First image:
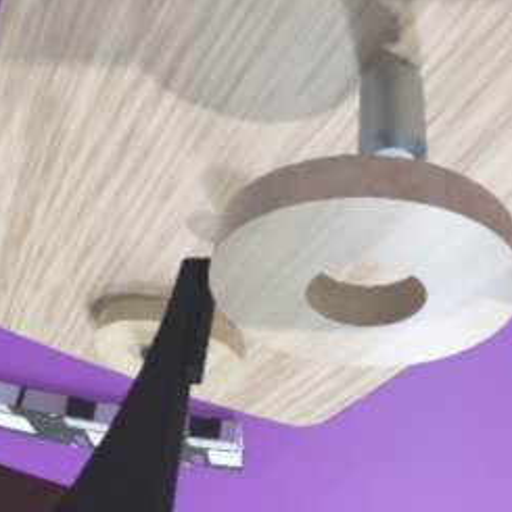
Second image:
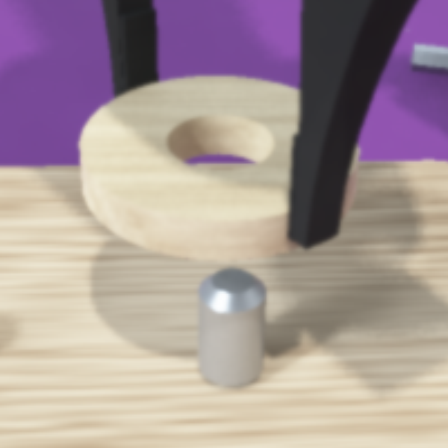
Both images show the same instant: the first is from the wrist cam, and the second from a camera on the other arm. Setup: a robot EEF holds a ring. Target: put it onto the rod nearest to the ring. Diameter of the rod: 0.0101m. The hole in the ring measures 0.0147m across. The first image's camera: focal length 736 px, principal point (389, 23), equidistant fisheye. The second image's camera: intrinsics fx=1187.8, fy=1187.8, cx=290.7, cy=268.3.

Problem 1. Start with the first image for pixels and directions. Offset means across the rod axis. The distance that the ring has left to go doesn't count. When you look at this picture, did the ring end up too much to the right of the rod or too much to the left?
left
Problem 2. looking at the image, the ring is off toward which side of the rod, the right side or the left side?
the left side
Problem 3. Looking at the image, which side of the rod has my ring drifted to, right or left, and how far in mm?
Left, 3.2 mm
